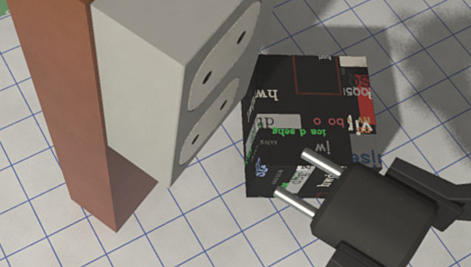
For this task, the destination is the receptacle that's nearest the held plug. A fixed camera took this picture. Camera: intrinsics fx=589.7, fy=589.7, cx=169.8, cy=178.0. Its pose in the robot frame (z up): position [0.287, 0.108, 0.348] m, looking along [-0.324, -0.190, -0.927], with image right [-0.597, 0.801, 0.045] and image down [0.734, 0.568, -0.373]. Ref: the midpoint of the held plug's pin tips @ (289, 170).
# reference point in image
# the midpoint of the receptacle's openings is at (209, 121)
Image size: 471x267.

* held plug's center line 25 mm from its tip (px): (350, 206)
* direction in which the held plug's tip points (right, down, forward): [-0.80, -0.52, 0.30]
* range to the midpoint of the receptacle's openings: 23.0 cm
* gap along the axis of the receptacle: 36 mm
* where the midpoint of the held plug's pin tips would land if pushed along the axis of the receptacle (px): (210, 117)
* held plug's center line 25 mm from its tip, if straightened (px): (347, 209)
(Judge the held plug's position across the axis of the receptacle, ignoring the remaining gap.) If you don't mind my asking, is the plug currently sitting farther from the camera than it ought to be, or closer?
closer
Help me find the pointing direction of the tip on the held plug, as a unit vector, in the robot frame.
[0.01, -0.99, -0.12]
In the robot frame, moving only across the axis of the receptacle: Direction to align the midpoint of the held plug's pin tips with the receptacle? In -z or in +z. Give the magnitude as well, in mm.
-z, 4 mm
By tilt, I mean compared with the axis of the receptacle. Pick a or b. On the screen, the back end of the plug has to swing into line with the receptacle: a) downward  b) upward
a
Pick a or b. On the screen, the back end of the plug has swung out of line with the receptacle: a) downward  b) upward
b
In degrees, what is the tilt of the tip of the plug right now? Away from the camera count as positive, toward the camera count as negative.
+6°
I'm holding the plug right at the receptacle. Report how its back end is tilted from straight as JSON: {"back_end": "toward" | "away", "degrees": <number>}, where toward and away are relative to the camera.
{"back_end": "toward", "degrees": 6}
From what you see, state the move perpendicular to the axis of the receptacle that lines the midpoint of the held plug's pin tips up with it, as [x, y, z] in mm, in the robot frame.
[-0.1, 0.0, -3.9]
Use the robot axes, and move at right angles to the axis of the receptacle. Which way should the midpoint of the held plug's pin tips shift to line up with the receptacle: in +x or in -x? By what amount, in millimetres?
0 mm
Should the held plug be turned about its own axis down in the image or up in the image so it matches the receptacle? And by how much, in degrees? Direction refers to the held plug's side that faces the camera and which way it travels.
up, 2 degrees
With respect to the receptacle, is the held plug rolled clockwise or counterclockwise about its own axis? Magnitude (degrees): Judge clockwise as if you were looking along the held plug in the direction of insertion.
counterclockwise, 2 degrees
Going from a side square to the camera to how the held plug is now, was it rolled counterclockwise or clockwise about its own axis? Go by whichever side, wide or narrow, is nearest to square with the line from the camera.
clockwise
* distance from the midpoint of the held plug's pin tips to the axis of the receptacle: 4 mm
